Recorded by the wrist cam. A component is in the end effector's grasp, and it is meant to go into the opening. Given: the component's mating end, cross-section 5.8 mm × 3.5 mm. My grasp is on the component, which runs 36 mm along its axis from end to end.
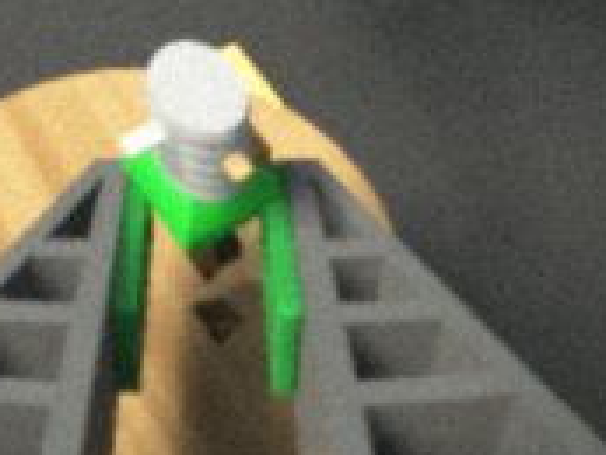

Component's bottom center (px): (206, 260)
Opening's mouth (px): (218, 316)
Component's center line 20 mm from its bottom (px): (202, 178)
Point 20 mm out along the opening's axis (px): (220, 253)
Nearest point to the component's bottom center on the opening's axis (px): (218, 296)
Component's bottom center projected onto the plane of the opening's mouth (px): (206, 282)

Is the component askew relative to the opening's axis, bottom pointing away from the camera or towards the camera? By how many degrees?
2° towards

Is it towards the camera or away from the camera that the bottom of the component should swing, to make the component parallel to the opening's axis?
Away

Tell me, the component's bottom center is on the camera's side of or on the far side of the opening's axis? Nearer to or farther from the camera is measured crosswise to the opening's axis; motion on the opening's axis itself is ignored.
Far side

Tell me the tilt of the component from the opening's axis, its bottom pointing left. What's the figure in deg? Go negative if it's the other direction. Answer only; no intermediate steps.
-1

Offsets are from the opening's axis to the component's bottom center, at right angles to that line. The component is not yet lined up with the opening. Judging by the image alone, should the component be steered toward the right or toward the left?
Toward the right

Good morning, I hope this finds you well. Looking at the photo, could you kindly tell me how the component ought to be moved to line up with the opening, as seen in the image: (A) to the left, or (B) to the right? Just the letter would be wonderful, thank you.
B
